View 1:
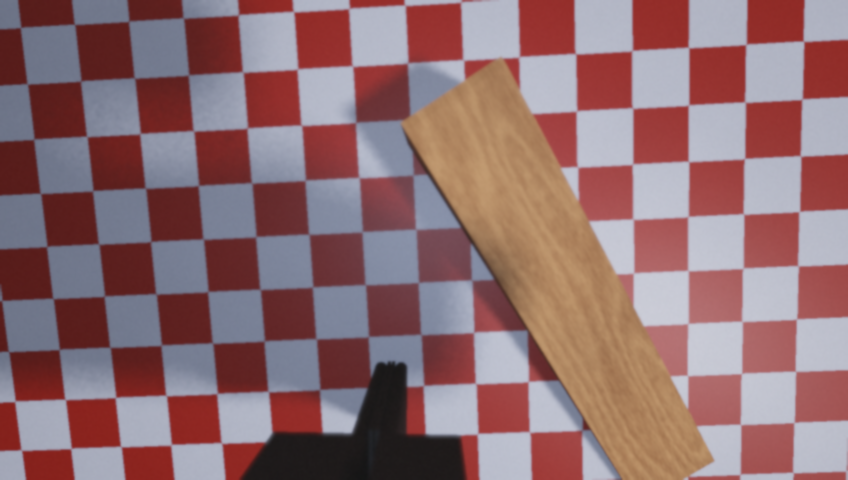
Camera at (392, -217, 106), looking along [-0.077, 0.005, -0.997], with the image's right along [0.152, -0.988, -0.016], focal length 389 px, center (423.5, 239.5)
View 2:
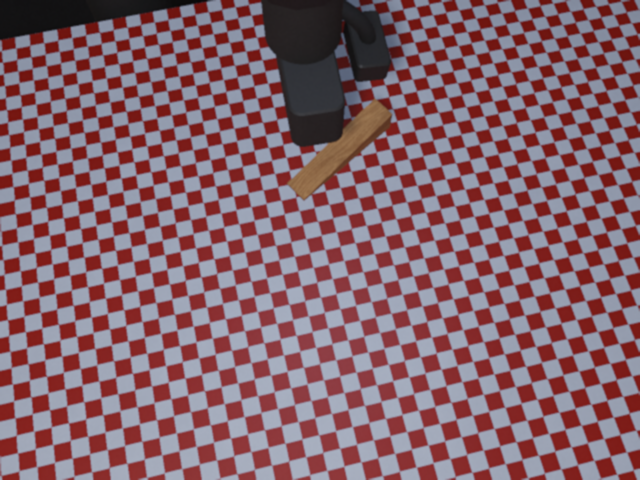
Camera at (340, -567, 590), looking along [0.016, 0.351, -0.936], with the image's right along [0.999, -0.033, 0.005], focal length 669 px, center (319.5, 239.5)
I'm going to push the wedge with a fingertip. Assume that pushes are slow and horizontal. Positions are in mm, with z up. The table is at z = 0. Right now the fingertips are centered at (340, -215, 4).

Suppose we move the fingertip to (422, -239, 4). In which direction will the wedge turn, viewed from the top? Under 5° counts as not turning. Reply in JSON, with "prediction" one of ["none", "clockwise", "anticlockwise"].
{"prediction": "clockwise"}
